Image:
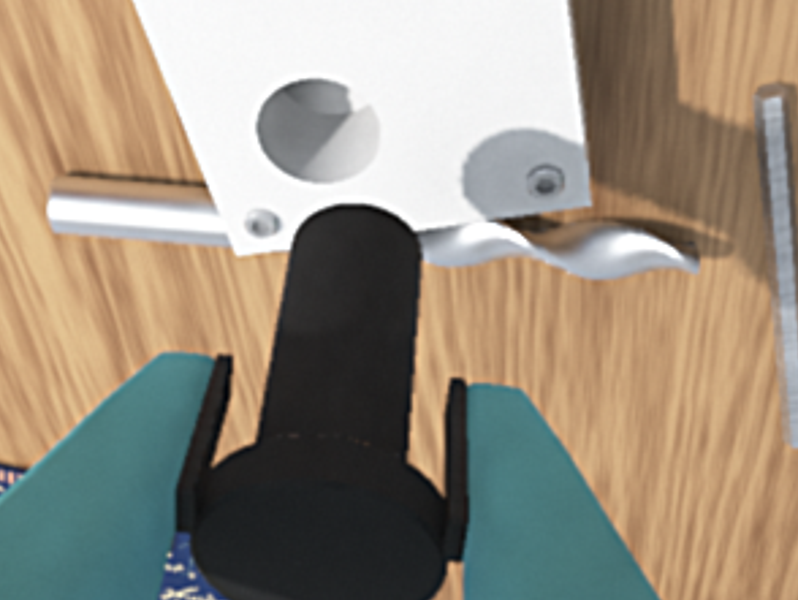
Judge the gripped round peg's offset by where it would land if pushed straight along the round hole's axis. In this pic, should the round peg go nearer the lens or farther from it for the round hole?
Farther
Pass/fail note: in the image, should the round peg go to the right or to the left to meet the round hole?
To the left
